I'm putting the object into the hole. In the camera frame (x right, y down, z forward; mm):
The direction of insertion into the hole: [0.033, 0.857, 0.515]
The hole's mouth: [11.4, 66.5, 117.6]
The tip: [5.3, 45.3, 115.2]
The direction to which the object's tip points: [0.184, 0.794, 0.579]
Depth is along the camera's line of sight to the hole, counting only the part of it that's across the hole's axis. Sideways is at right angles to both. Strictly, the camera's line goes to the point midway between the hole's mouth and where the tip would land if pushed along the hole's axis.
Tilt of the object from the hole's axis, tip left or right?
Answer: Right
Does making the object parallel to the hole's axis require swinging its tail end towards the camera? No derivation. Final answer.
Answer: No
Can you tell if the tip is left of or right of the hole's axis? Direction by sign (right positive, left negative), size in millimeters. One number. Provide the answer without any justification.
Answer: -6.1
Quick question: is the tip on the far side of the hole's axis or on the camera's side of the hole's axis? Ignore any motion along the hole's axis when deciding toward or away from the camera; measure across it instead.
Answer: Far side
